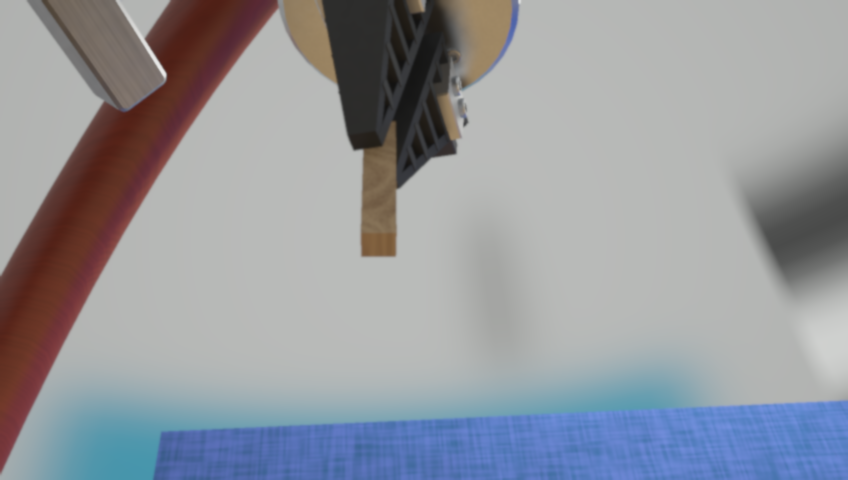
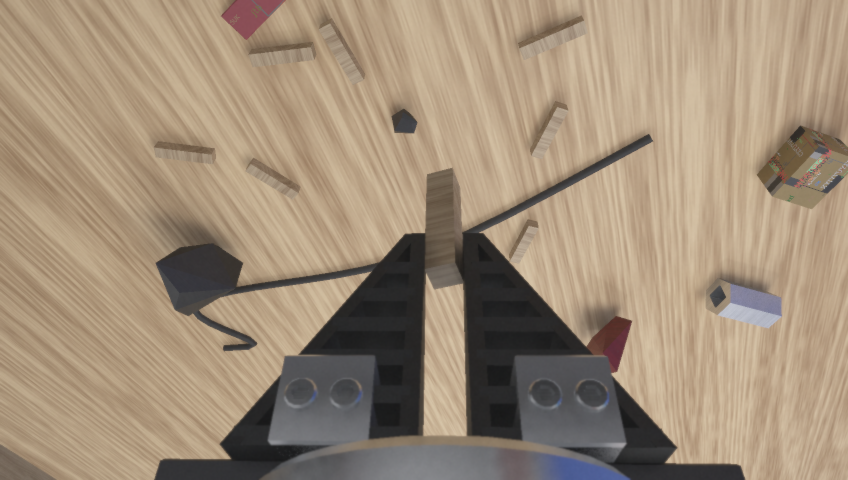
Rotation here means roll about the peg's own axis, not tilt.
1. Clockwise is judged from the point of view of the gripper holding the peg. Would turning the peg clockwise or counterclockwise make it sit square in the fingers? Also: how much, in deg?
Clockwise, 17°

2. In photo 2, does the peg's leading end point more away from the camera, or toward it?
Away

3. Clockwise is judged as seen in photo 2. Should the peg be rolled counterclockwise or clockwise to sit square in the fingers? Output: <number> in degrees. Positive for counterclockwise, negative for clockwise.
-17
